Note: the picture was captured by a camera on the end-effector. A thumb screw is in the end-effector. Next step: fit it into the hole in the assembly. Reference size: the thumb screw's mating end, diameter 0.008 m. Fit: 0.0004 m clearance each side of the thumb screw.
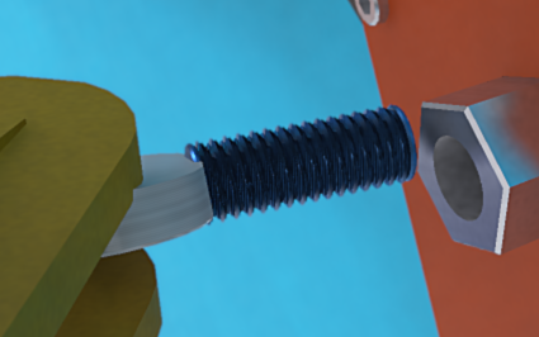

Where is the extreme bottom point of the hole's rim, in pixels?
(472, 220)

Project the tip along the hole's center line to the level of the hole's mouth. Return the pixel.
(421, 136)

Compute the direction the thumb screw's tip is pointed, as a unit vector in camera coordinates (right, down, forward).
[0.89, -0.23, 0.40]

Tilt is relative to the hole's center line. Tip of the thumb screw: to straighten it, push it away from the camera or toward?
Away

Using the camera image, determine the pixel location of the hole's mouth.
(457, 178)

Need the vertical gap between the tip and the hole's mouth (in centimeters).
0.21 cm

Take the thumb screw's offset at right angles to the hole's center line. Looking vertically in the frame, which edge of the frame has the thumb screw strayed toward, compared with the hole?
The top edge

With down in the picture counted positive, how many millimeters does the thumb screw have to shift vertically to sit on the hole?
5.1 mm

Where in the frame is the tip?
(403, 142)

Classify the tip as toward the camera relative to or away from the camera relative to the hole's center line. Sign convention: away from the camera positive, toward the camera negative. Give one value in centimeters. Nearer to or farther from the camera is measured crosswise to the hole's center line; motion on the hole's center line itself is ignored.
0.44

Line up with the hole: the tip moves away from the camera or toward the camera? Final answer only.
toward
